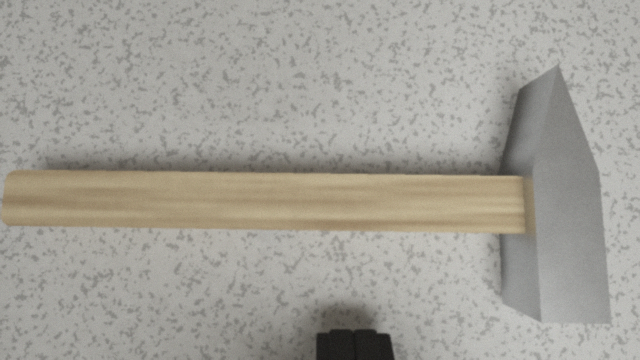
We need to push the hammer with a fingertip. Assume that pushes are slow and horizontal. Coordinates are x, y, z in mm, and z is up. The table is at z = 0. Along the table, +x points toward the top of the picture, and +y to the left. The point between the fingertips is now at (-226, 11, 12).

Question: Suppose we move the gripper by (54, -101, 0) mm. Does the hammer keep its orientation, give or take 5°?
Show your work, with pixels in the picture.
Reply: The push goes from (352, 340) to (600, 199).
In the picture, it goes mostly right.
The center of mass is at (510, 212).
The push's line passes below the center of mass.
Pushing right, below the center of mass, turns it counterclockwise.
Answer: No.
